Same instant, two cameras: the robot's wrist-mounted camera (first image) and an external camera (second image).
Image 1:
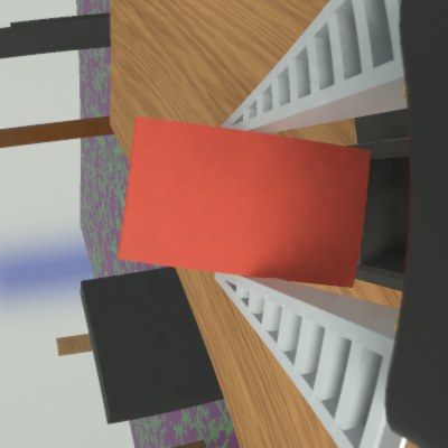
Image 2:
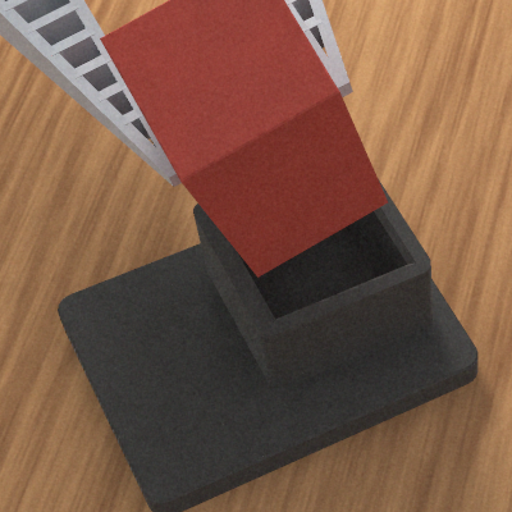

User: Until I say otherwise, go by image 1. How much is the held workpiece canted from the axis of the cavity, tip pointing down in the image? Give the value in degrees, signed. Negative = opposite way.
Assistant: 17

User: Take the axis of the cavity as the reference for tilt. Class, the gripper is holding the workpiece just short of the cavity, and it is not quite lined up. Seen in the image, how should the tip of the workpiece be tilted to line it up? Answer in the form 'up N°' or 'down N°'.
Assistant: up 17°

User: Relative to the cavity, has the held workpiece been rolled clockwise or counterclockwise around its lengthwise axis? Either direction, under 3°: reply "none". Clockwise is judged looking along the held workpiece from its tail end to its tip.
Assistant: none

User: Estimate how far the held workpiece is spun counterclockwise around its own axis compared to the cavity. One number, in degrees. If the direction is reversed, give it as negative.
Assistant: 1

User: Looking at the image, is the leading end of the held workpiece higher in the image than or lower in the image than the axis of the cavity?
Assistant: higher

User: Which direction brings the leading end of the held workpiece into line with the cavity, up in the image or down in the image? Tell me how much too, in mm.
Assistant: down, 4.7 mm

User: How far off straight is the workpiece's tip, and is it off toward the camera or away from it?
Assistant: 12°, toward the camera

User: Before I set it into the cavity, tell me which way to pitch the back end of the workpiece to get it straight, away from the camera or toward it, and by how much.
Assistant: Toward the camera by 12°

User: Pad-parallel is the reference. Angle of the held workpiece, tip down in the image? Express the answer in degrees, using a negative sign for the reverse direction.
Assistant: 5
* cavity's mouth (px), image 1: [390, 216]
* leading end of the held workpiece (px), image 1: [337, 216]
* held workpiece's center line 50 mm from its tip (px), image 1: [211, 199]
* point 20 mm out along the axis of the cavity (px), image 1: [357, 225]
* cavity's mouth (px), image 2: [311, 236]
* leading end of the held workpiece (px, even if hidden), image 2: [288, 179]
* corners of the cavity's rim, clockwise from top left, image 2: [216, 212], [345, 162], [407, 260], [274, 315]
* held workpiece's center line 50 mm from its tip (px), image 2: [248, 113]
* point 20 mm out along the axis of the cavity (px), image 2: [305, 195]
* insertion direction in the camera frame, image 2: [-0.04, 0.54, 0.84]
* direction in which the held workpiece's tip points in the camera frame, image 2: [0.05, 0.22, 0.97]
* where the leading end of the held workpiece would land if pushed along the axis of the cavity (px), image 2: [297, 242]
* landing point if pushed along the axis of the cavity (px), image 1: [389, 203]

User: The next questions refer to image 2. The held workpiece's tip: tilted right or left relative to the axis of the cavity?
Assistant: right

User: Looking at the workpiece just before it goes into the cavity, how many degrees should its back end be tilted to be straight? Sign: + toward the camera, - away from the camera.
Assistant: -19°

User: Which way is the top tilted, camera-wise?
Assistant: Toward the camera.
